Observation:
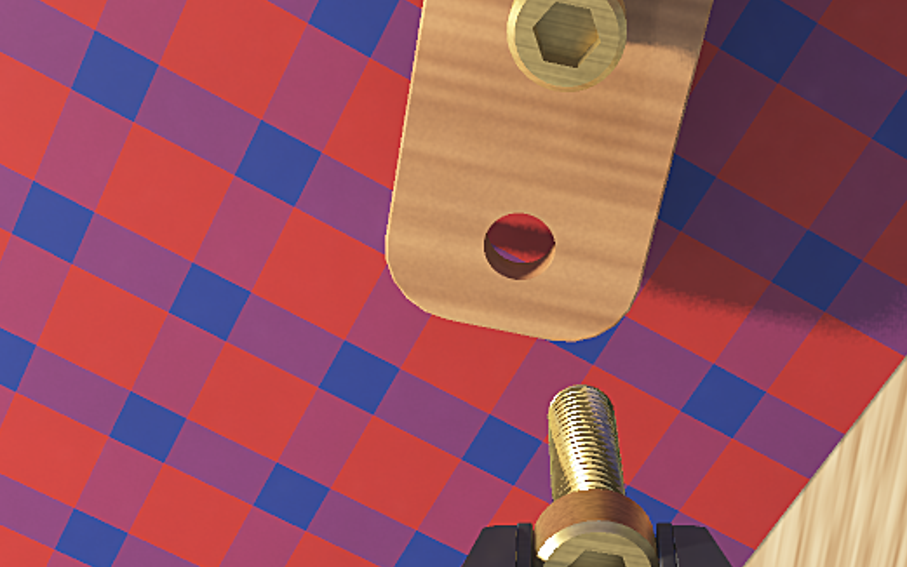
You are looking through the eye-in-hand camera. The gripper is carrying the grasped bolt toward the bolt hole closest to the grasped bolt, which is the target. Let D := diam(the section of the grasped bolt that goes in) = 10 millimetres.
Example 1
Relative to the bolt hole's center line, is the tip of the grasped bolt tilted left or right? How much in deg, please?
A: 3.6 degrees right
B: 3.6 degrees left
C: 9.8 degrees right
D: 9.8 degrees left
B

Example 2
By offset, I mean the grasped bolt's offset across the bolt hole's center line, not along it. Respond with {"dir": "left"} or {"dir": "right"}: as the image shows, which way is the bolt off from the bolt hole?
{"dir": "right"}

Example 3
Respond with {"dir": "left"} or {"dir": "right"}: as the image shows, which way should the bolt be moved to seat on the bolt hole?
{"dir": "left"}

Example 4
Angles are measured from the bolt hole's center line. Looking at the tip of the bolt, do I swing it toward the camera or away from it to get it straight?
Toward

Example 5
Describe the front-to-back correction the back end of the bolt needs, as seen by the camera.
Leaning away from the camera

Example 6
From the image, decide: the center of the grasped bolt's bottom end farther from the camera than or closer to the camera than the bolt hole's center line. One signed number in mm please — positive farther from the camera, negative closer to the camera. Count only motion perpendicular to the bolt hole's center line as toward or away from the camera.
18

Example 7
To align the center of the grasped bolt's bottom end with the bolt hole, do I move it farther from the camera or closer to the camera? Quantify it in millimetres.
18 mm closer
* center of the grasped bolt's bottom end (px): (580, 412)
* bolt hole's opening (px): (519, 246)
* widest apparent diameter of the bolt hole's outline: 72 px
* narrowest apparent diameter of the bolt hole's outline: 66 px
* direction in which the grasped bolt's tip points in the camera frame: [-0.02, -0.45, 0.89]
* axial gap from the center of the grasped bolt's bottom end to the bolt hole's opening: 18 mm
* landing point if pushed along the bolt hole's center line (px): (583, 360)
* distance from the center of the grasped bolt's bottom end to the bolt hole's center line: 22 mm
